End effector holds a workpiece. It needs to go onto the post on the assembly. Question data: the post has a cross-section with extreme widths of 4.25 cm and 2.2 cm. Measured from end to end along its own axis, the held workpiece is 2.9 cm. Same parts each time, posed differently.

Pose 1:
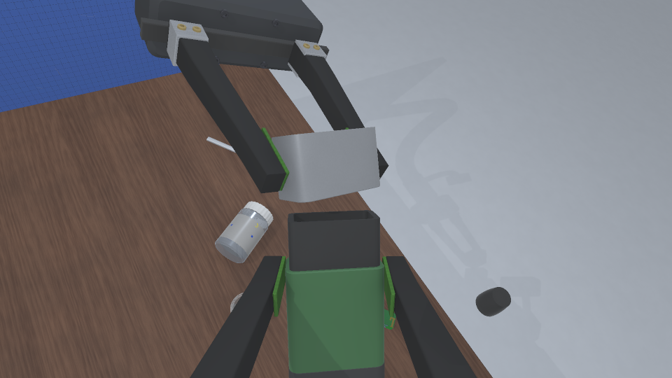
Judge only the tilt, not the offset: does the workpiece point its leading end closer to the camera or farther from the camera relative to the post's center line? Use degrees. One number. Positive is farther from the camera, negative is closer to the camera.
0

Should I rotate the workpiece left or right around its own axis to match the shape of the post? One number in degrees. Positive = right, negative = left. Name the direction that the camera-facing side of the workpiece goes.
-30

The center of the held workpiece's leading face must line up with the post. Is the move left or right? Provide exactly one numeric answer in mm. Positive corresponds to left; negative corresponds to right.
-0.6

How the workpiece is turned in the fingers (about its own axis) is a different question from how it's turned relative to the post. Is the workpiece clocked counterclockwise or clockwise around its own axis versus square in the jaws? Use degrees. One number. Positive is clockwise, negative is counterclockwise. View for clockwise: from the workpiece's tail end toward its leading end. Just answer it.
0

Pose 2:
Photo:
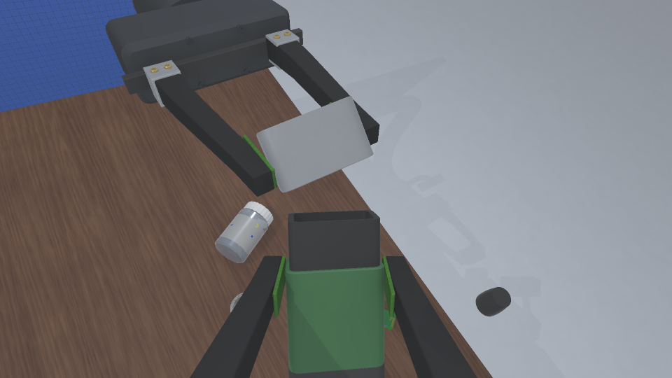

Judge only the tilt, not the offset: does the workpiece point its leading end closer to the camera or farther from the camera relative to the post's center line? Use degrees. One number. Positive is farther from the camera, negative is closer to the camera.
2

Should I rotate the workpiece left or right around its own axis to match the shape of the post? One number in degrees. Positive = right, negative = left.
-7

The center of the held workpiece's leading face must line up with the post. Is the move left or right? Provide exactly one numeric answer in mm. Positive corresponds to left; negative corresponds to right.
-3.0

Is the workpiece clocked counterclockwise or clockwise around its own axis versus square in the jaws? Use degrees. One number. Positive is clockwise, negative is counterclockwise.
14

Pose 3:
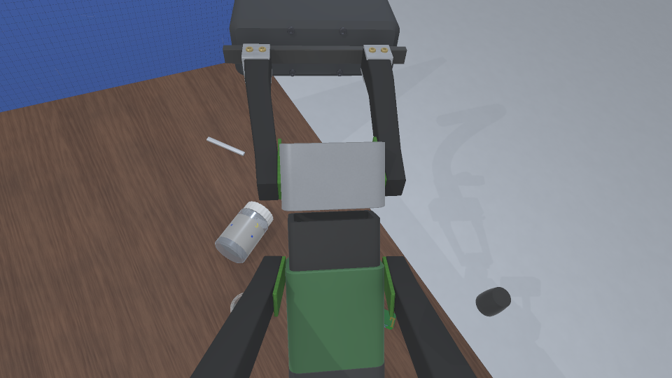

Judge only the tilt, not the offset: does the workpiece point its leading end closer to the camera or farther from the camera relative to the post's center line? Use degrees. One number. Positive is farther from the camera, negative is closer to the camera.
0

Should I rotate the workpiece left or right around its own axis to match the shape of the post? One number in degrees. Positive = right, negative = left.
0

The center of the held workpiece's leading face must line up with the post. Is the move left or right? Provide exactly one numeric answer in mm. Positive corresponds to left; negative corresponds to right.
0.0

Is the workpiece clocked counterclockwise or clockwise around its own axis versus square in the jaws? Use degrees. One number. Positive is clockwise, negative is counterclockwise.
0

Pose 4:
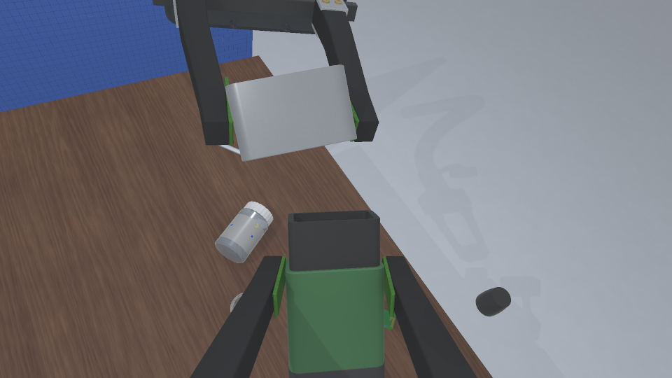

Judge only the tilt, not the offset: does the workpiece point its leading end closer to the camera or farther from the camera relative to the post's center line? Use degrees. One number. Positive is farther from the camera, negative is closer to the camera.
0

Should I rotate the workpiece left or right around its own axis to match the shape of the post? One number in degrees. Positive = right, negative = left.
0

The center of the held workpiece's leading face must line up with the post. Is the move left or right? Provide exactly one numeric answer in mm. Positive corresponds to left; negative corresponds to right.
-13.8

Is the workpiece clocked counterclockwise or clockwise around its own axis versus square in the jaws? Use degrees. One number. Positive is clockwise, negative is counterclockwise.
12

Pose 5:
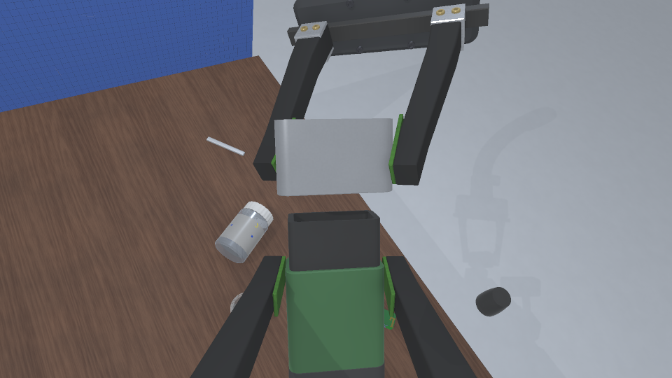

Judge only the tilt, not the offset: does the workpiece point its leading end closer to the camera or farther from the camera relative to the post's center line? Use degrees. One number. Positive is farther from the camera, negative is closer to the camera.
0

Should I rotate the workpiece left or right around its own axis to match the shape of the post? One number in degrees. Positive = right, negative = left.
-2

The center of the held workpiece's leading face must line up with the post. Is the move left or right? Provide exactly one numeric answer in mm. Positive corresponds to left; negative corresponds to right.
0.5

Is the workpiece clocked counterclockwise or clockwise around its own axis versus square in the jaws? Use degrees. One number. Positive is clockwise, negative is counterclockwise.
-28

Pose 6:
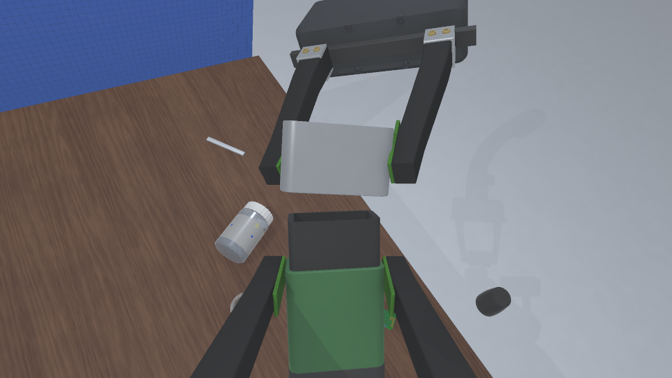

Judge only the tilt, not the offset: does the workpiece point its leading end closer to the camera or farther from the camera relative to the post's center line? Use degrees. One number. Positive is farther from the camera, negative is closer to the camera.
0

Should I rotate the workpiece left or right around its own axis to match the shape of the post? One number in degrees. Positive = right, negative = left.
-3

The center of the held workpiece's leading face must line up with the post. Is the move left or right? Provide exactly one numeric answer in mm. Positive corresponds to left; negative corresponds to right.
0.2

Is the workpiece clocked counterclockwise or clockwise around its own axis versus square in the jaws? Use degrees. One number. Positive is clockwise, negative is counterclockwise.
-28

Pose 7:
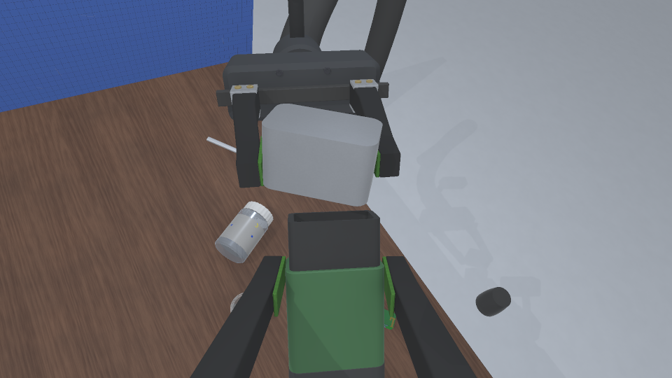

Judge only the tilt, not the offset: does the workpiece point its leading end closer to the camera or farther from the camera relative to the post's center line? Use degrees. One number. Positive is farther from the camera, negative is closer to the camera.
28

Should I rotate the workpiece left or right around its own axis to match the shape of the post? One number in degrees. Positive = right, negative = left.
17

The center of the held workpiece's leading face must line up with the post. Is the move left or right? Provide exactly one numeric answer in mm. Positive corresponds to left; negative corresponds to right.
-5.9

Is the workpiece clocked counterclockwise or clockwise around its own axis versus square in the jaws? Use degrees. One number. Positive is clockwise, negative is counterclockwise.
19

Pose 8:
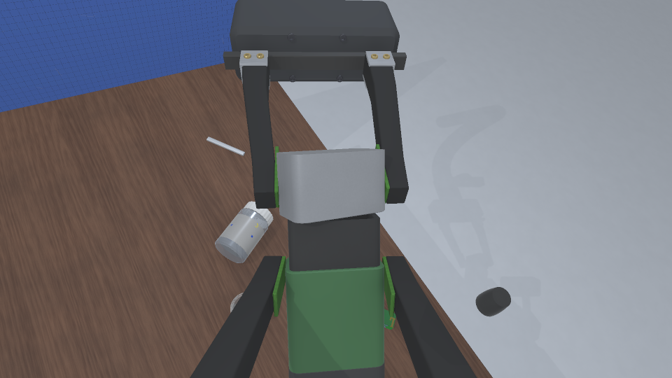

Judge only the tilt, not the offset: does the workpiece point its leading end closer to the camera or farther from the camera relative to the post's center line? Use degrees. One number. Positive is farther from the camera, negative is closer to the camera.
1

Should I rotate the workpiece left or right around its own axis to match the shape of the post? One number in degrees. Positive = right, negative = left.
-22

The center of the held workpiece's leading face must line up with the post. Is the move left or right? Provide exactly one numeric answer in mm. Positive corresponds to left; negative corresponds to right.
0.1

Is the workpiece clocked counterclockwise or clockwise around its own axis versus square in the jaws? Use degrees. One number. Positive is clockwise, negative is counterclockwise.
-22
